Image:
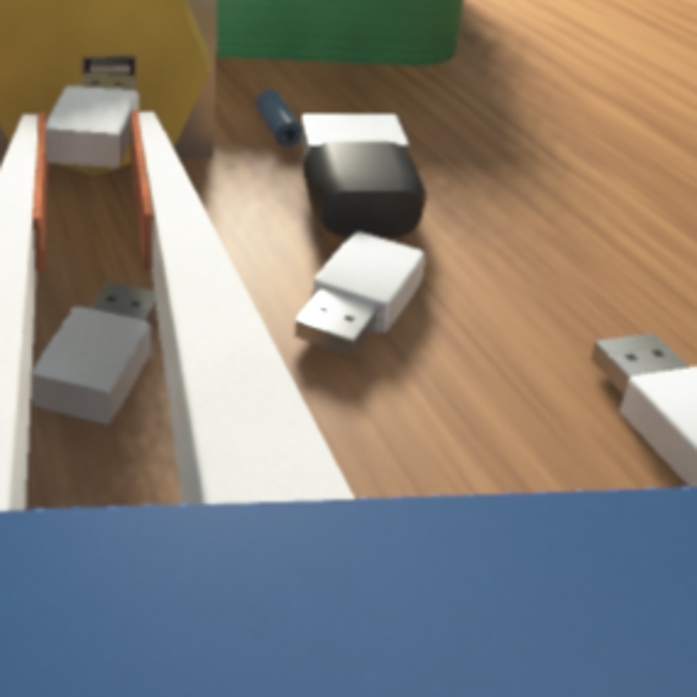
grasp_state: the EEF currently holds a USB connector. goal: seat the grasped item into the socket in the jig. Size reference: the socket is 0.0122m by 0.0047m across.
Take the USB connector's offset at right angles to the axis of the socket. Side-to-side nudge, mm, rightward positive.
-1.1 mm
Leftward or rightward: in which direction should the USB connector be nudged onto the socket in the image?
Leftward
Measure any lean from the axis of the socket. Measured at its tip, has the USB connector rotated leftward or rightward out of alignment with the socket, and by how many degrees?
Rightward, 7°
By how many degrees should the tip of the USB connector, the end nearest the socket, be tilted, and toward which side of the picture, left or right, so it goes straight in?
7° to the left
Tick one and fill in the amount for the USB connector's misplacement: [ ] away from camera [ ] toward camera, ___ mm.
Toward camera, 1.4 mm
